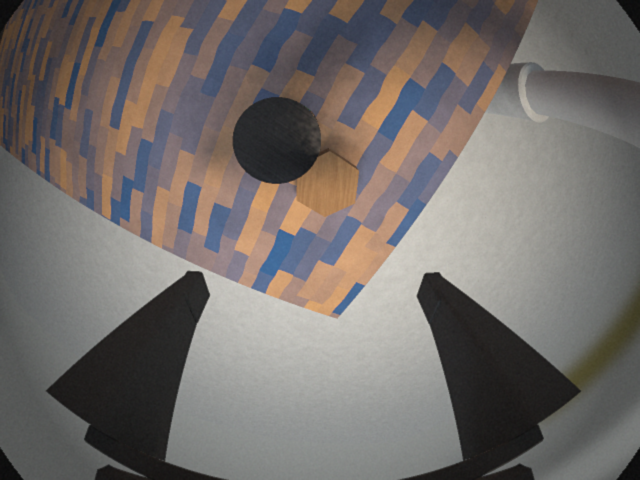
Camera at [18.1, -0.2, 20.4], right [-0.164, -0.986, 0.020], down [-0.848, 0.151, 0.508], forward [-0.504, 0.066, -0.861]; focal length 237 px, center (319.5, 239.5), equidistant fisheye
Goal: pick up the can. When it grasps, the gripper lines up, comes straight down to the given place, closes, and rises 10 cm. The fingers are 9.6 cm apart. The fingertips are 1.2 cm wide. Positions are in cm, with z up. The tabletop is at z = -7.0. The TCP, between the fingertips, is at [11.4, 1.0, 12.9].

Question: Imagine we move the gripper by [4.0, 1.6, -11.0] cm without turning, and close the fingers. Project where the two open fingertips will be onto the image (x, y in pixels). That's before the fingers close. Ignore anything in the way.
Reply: [226, 155] and [345, 153]

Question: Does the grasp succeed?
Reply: Yes.
